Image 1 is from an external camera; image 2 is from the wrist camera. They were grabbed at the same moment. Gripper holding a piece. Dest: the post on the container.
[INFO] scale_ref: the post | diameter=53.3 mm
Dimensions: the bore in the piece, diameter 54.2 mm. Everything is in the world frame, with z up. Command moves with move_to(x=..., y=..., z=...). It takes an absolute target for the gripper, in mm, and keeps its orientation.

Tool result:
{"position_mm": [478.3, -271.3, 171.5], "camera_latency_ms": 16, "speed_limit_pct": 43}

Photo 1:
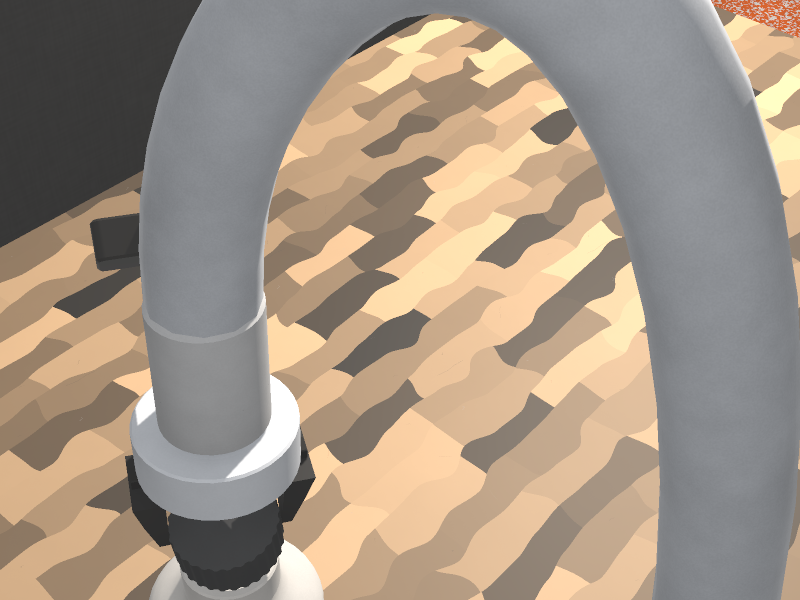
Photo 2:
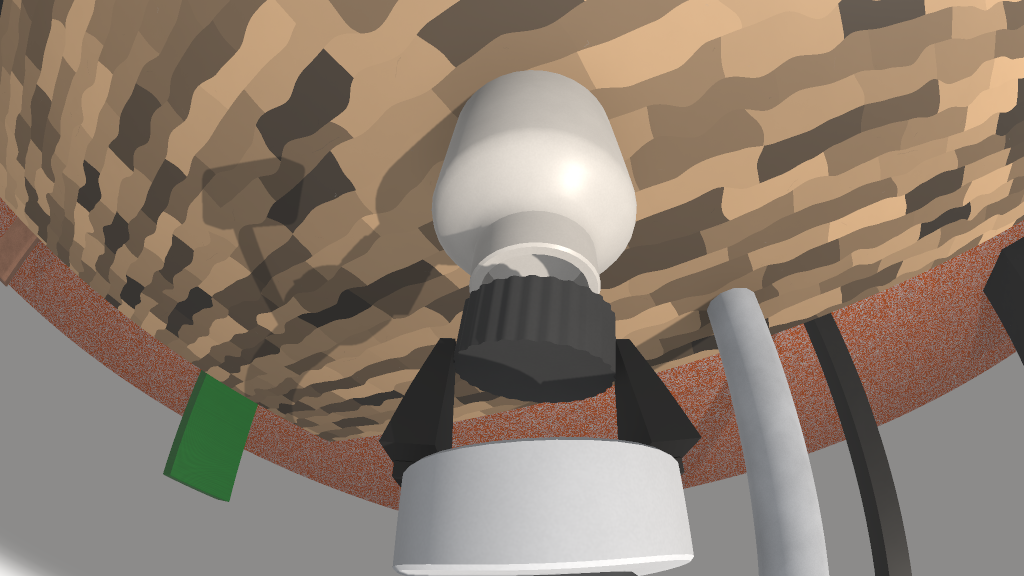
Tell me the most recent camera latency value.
16 ms
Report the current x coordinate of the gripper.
478.3
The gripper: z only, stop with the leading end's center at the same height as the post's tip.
move_to(x=478.3, y=-271.3, z=158.0)
